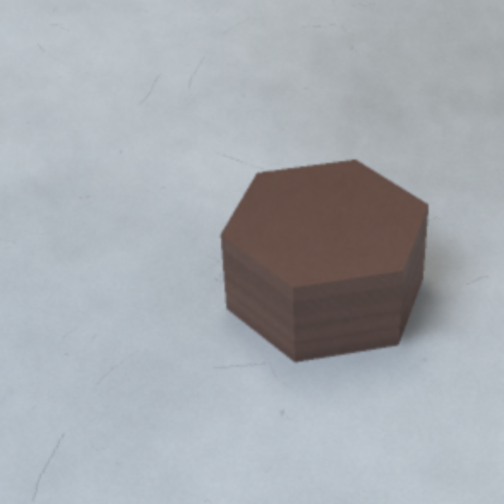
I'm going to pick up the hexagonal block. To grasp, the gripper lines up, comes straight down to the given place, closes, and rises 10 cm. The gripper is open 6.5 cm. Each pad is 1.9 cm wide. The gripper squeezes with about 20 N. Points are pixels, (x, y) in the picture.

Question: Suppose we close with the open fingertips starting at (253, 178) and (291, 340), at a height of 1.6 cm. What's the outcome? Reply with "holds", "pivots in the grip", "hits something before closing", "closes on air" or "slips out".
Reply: holds
